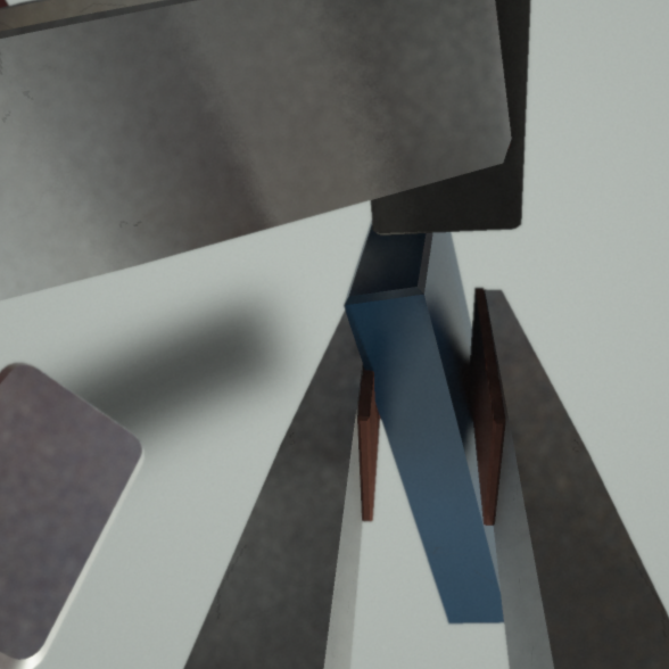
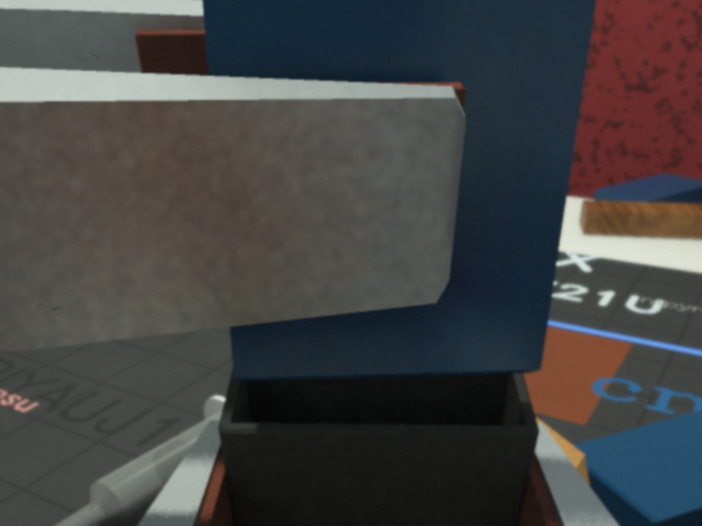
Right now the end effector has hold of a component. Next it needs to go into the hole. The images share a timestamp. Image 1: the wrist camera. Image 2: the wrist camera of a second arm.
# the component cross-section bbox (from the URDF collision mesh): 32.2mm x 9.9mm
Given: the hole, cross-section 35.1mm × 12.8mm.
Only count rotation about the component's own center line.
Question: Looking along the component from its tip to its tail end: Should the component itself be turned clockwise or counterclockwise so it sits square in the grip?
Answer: Counterclockwise
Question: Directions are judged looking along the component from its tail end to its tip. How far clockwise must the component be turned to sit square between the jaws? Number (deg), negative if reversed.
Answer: 5
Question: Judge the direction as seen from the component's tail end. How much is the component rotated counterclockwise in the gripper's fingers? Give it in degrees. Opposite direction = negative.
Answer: 5
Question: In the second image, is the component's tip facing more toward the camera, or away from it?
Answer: Away
